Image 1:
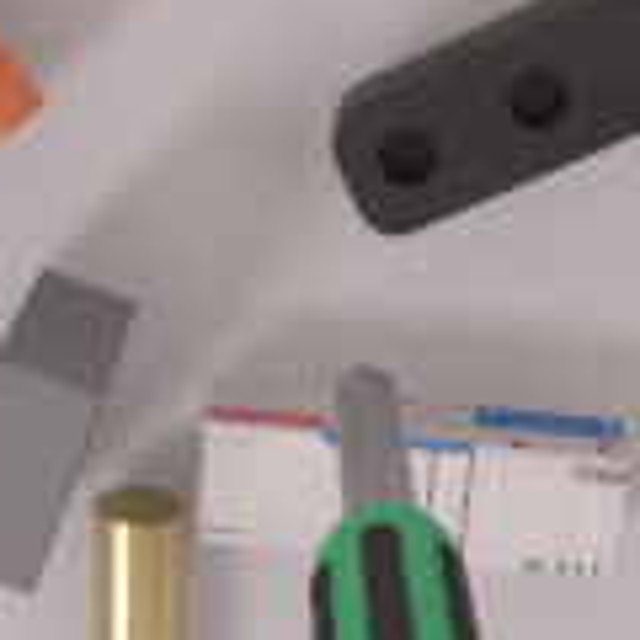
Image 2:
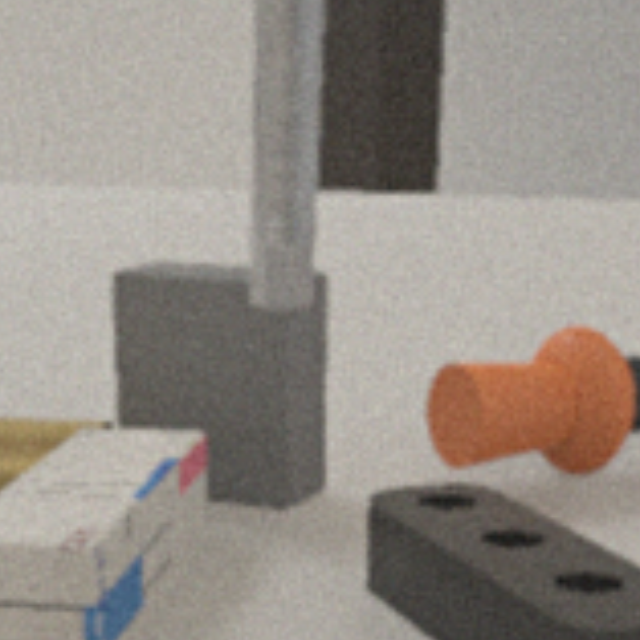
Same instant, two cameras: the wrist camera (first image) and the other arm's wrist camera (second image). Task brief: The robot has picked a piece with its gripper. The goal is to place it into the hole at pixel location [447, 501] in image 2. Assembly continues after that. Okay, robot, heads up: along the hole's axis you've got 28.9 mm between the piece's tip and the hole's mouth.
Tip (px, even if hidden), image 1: x=365, y=392
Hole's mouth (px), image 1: x=407, y=157
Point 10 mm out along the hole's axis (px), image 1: x=407, y=175
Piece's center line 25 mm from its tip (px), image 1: x=373, y=456
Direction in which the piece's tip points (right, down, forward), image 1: [-0.08, -0.53, 0.84]
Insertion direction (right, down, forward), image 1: [-0.01, -0.55, 0.83]
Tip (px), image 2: x=281, y=306
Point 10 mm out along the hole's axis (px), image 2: x=450, y=438
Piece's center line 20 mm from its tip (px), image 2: x=284, y=169
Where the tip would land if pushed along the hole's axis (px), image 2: x=280, y=488
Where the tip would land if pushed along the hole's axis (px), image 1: x=368, y=324

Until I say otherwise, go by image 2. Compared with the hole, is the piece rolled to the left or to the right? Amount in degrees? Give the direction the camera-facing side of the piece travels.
22° left

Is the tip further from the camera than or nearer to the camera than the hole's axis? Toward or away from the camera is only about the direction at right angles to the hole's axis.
Further

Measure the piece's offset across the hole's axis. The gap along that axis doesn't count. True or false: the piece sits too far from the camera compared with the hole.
True

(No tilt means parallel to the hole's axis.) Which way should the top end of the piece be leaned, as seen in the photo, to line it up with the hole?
Left

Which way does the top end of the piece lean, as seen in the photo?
Right

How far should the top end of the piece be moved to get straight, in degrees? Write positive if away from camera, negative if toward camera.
+4°

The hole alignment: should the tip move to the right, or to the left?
Right

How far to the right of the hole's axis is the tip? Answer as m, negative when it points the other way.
-0.0267

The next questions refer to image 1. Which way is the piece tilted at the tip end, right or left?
Left

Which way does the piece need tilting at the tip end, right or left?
Right
